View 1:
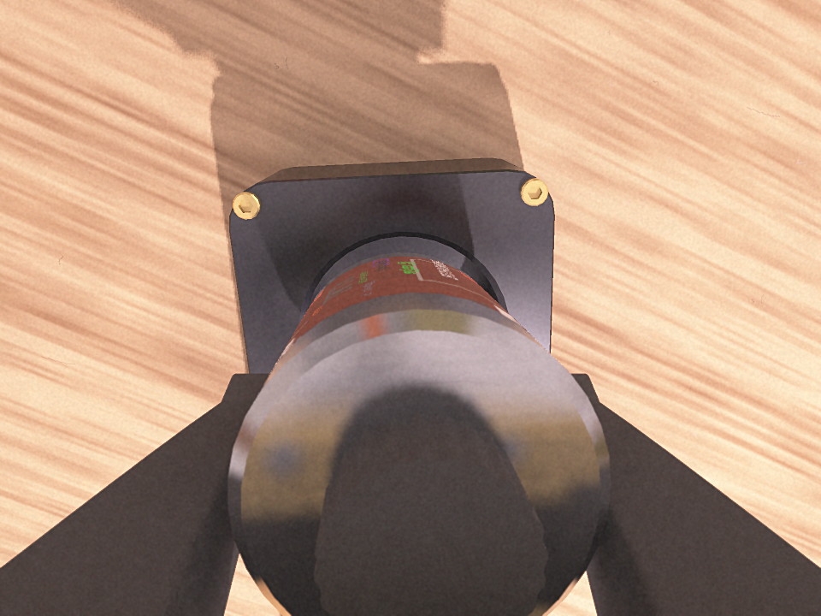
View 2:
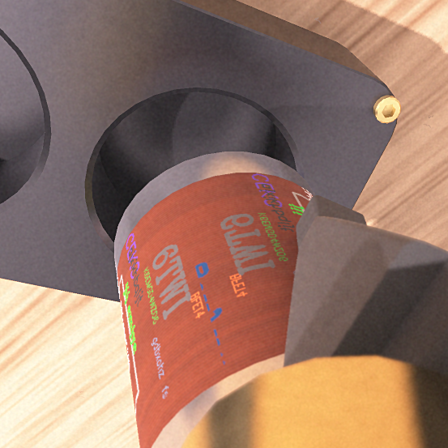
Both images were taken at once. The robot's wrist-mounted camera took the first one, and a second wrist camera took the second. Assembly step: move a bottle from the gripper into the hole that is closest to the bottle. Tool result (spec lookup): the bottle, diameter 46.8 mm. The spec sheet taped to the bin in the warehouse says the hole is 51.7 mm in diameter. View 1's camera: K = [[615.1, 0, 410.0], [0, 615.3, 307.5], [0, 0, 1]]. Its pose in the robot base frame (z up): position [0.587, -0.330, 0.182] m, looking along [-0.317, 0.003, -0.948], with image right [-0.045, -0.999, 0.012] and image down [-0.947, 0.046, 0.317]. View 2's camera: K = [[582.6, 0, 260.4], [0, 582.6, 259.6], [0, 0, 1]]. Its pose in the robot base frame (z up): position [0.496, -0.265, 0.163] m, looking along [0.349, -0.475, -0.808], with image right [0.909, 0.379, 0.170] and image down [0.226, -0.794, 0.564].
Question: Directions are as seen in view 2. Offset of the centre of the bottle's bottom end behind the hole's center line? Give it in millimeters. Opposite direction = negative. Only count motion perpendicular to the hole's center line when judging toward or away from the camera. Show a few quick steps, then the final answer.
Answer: View 2: leading end at (219, 239), hole at (198, 195)
View 1: leading end at (401, 354), hole at (404, 335)
Let g be the gap along the axis, d the offset away from view 2's camera, and s the offset to the right in view 2
s ≈ 3.1 mm
In view 2 it looks 10.5 mm out along the axis: 0.48 g + 0.88 d - 0.02 s = 10.5
In view 1 it looks 4.2 mm out along the axis: 0.36 g - 0.49 d - 0.8 s = 4.2
Solving: g = 20.0 mm, d = 1.1 mm
Answer: +1.1

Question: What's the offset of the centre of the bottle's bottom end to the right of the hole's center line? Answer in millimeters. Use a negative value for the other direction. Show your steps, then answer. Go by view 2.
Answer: Leading end at (219, 239), hole at (198, 195)
Gap along the axis ≈ 20.0 mm
Pushed straight in, it lands at (210, 197)
Its miss has a component of 12.2 px to the right
Scale that way ≈ 3.98 px/mm
Offset = 12.2 / 3.98 = 3.1 mm
Answer: +3.1

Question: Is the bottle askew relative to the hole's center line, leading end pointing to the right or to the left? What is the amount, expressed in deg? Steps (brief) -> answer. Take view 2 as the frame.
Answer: Leading end at (219, 239)
30 mm back along its center line: (254, 335)
If it were straight, that would be at (238, 327)
The difference has a component of 14.7 px to the right
At about 5.4 px/mm, that's 14.7 / 5.4 = 2.7 mm
Its rear end leans asin(2.7 / 30) = 5° that way, so its leading end points to the left
Answer: 5° left

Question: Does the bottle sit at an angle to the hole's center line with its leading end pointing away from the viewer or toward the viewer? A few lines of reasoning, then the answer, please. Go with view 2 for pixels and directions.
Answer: If it were straight, the bottle would be seen about 33° from end-on
It's seen about 39° from end-on
Its rear end leans 39 - 33 = 6° away from the viewer, so its leading end points toward the viewer
Answer: Toward
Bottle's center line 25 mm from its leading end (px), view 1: (406, 389)
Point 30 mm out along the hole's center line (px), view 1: (404, 386)
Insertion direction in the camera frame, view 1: [-0.01, -0.32, 0.95]
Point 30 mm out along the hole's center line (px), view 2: (210, 263)
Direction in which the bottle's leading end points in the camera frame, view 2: [-0.27, -0.62, 0.73]
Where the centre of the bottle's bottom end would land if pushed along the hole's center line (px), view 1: (402, 324)

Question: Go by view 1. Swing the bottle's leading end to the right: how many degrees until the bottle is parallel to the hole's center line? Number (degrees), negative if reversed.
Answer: +2
